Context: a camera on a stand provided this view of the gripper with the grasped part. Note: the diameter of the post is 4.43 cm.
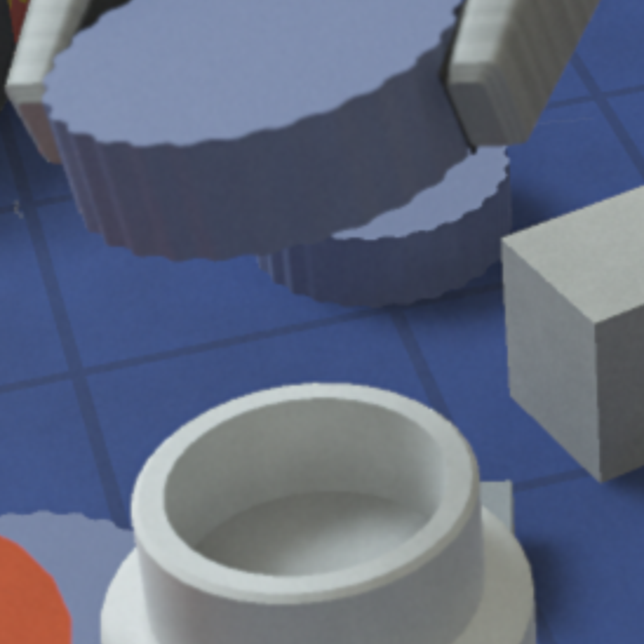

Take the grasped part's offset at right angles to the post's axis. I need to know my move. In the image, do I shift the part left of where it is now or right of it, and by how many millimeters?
Left of it, 1 mm
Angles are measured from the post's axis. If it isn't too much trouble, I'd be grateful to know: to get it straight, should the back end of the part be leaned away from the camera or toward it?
Toward
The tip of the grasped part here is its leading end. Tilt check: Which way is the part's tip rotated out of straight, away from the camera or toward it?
The tip is rotated 6° toward the camera.
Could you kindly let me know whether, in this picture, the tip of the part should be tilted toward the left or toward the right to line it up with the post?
The tip should be tilted toward the left.
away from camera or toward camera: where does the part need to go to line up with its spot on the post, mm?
toward camera, 2 mm
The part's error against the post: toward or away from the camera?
Away
